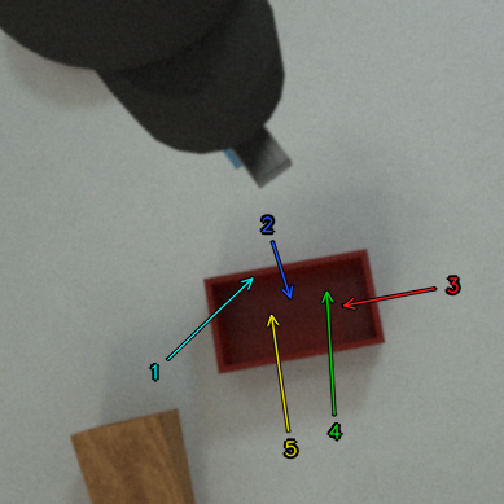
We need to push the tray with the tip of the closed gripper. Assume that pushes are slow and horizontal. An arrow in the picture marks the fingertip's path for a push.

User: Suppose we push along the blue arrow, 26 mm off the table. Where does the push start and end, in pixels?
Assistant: From (272, 241) to (290, 297)

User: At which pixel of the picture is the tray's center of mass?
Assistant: (296, 312)

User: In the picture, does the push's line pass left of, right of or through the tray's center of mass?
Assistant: Through it

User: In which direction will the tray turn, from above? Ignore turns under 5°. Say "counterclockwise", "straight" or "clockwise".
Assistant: straight
